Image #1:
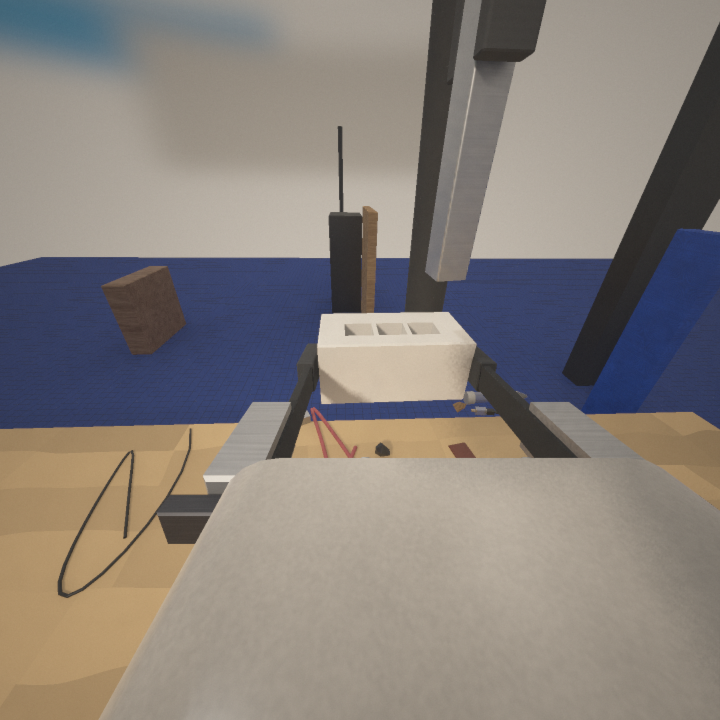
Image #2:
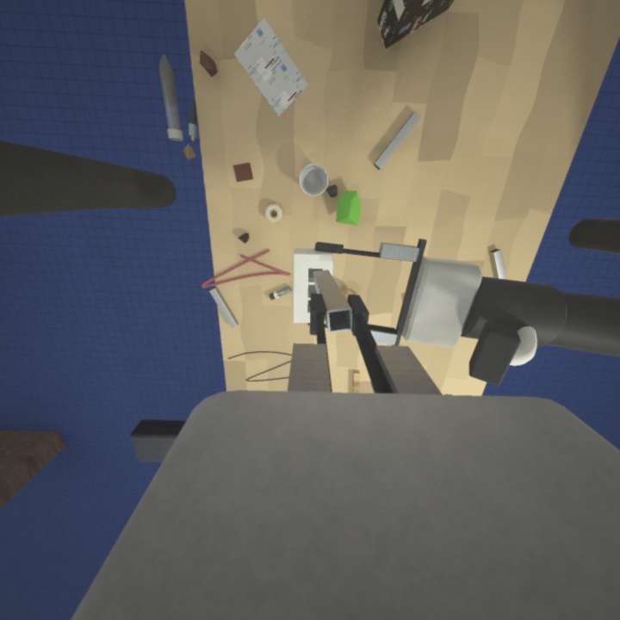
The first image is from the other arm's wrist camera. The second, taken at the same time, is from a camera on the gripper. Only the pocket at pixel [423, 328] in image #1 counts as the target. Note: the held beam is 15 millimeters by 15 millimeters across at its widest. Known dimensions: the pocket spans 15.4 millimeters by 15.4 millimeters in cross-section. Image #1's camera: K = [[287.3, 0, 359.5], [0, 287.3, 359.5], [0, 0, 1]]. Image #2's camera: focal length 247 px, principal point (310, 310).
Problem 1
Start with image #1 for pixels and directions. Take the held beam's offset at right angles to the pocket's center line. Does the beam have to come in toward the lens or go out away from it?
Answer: out
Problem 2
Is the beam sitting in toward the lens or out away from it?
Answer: in
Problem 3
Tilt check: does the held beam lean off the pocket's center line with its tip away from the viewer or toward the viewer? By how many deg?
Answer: Away, 4°
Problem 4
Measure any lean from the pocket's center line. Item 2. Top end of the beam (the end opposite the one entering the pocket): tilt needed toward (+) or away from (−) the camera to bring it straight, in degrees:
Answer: -4°
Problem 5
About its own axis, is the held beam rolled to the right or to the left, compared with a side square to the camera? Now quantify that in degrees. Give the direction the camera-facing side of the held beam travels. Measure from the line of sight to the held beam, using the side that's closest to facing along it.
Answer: Right, 29°
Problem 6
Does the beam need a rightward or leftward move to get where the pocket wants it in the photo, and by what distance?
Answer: Leftward, 7.0 mm
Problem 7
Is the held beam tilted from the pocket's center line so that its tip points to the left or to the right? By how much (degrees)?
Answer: Left, 1°
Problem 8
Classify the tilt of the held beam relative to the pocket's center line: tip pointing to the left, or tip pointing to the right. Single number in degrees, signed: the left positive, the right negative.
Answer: 1
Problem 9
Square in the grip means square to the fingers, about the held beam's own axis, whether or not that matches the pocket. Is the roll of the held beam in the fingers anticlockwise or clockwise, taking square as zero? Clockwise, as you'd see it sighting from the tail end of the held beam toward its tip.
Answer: Anticlockwise
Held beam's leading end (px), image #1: (444, 275)
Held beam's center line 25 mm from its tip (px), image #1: (455, 219)
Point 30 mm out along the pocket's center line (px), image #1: (430, 273)
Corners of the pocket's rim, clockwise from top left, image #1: (406, 322), (432, 322), (440, 333), (412, 334)
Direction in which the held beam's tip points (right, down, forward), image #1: [-0.02, 0.82, 0.58]
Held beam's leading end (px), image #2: (321, 278)
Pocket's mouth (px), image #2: (315, 275)
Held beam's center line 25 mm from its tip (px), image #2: (324, 285)
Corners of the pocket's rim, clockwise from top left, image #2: (308, 268), (322, 268), (322, 282), (308, 282)
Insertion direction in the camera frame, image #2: [0.00, -0.38, 0.92]
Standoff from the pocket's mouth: 30.5 mm
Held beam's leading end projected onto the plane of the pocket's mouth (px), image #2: (320, 270)
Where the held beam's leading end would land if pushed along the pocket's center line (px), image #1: (435, 332)
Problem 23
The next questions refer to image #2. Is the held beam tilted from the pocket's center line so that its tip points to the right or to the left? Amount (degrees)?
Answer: Left, 4°
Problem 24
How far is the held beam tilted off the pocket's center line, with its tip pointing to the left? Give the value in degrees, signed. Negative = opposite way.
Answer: 4
